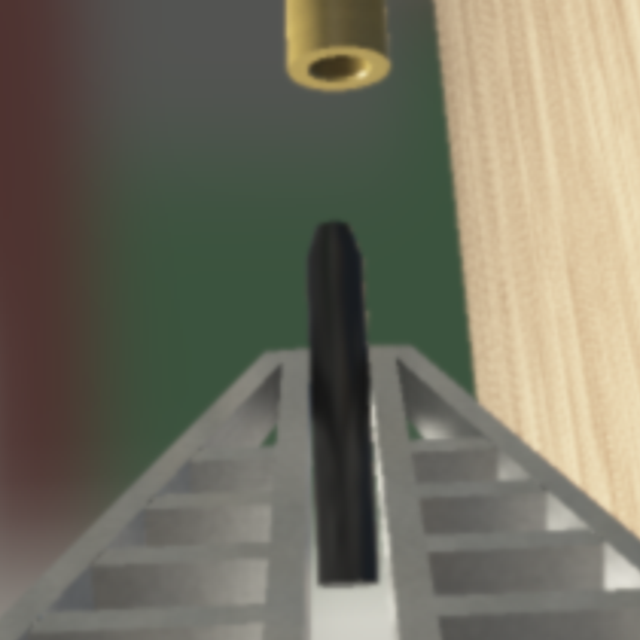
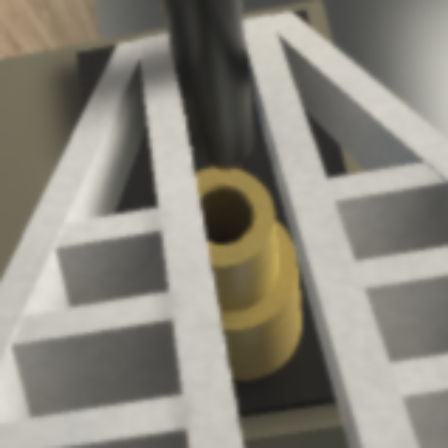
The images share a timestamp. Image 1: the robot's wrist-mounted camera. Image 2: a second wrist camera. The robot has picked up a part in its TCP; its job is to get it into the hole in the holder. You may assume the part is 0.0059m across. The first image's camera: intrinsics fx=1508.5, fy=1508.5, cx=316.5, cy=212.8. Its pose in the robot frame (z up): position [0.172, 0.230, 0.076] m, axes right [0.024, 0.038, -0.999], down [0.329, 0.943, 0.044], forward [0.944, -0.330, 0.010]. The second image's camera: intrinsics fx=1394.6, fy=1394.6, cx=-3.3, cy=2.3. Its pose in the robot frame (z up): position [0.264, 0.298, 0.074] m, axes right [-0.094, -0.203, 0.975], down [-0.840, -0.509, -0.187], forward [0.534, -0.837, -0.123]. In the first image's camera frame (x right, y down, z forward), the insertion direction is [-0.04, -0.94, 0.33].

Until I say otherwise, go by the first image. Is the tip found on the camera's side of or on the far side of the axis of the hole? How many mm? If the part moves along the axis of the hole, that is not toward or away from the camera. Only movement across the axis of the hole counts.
camera's side, 1.6 mm
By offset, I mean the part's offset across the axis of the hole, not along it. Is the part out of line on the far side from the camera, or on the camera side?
On the camera side, 1.6 mm.
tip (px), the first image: x=333, y=227
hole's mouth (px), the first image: x=339, y=69
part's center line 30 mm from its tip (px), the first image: x=346, y=522
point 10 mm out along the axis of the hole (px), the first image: x=343, y=155
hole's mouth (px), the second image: x=220, y=215
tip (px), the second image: x=225, y=152
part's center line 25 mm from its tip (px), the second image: x=203, y=15
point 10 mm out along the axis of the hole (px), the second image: x=213, y=176
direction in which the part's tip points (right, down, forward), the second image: [0.20, 0.51, 0.84]
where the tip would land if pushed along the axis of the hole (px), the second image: x=236, y=227
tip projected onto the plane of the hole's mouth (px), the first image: x=326, y=63
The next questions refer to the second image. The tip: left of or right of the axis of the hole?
right
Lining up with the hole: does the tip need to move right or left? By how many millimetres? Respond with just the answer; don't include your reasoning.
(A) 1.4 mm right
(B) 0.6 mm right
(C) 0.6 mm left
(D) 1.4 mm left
D
